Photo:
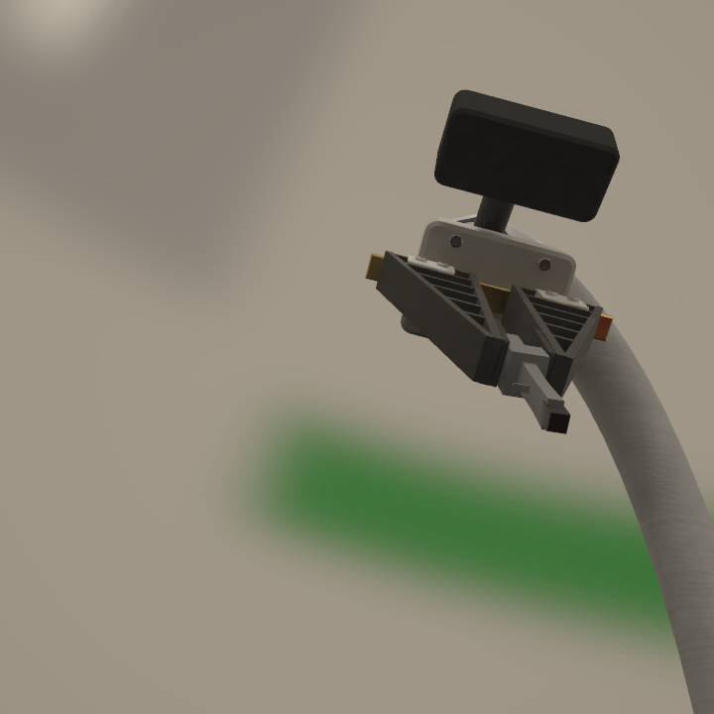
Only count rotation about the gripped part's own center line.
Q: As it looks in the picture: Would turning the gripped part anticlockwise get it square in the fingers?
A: No
